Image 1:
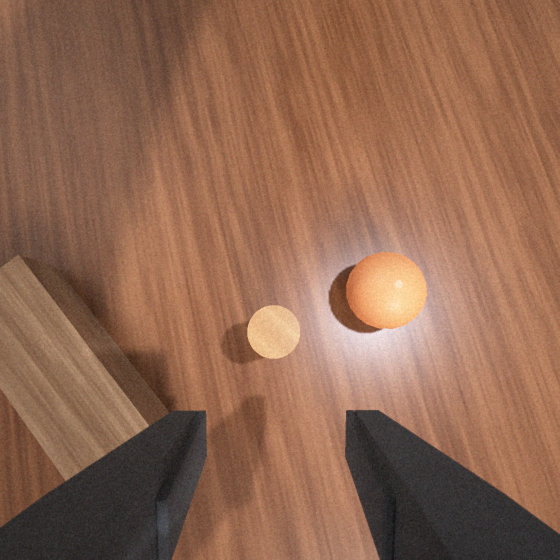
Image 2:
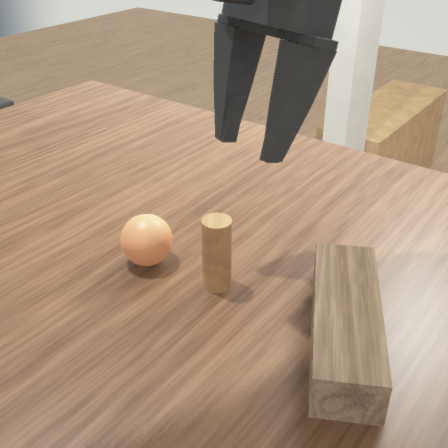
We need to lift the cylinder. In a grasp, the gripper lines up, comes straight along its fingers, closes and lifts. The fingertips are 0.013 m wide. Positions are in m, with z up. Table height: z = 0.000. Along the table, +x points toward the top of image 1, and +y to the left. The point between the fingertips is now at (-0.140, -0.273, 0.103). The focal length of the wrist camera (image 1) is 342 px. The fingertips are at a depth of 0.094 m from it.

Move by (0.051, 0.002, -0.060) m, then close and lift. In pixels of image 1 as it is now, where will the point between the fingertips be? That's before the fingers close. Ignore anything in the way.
(271, 284)

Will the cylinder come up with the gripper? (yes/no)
no
